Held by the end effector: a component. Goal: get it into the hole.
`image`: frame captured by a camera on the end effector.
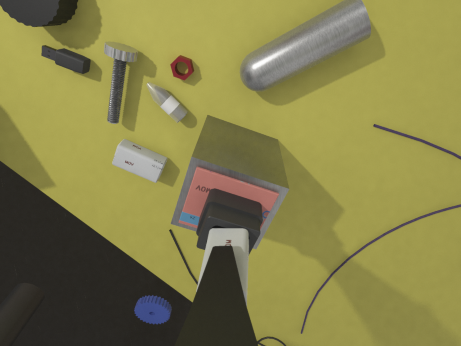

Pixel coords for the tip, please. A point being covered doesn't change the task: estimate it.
[229, 238]

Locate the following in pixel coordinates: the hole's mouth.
[227, 240]

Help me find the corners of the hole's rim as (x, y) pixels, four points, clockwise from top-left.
[213, 224], [251, 235], [241, 255], [204, 244]

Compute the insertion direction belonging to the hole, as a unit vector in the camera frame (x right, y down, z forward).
[0.05, -0.50, 0.86]

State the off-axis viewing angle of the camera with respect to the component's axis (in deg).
43 deg

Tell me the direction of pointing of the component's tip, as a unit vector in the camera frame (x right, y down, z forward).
[0.08, -0.49, 0.87]

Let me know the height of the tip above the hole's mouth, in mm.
1 mm

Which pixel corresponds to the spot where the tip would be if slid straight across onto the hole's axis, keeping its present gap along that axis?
[227, 240]

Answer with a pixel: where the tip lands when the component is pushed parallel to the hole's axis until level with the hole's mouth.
[229, 237]

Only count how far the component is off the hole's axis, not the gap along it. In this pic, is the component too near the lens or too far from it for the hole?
Too near

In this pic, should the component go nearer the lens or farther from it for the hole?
Farther

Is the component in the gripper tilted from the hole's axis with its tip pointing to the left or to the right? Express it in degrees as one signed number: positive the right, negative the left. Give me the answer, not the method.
2

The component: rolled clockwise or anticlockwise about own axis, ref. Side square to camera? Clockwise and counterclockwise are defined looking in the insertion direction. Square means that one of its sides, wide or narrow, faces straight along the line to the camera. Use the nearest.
anticlockwise

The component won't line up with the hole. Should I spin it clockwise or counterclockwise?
Spin it 23° clockwise.

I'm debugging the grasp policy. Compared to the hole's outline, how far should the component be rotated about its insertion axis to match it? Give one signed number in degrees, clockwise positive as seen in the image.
23°

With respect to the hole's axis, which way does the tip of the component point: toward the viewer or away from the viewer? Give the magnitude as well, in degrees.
0 deg
